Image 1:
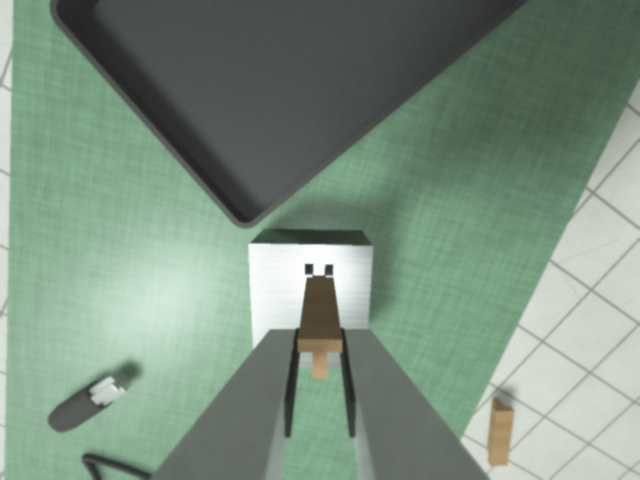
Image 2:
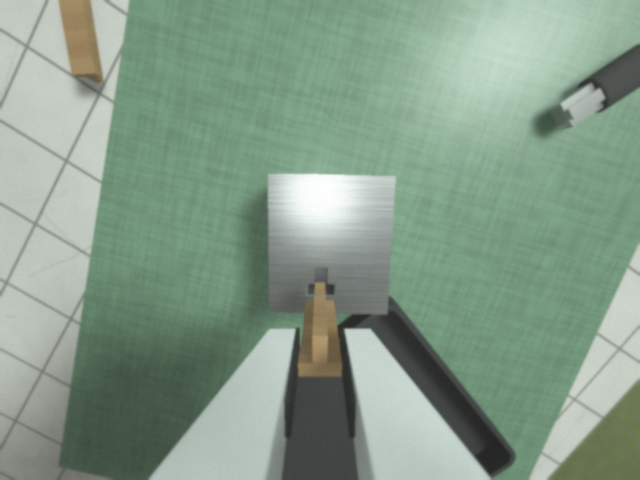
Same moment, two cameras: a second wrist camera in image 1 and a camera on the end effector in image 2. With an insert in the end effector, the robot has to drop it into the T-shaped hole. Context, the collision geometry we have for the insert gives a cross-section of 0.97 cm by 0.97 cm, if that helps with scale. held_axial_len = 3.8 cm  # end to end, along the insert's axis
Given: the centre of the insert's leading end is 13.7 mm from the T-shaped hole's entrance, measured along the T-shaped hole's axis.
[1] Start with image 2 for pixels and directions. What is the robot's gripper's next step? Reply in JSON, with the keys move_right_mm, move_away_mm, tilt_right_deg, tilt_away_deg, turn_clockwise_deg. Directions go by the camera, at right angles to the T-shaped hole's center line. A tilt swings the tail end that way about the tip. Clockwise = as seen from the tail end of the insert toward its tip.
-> {"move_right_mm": 0.5, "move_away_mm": -0.7, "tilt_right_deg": 0, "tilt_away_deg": 0, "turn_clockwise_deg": 1}
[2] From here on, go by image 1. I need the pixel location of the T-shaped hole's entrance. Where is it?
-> [318, 277]
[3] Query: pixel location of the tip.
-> [320, 289]
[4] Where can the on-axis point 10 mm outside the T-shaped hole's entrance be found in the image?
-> [318, 287]
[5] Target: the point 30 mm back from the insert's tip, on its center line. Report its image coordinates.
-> [320, 339]
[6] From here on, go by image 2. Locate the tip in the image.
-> [319, 295]
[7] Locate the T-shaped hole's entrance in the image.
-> [321, 281]
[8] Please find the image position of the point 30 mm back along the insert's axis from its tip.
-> [319, 338]
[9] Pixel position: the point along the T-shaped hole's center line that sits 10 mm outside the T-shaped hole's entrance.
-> [321, 290]
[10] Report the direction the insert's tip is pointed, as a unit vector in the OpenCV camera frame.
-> [0.00, -0.16, 0.99]
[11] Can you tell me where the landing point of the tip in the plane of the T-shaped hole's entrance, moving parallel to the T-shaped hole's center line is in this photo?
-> [319, 283]
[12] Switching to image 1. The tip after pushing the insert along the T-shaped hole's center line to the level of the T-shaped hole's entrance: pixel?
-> [320, 275]
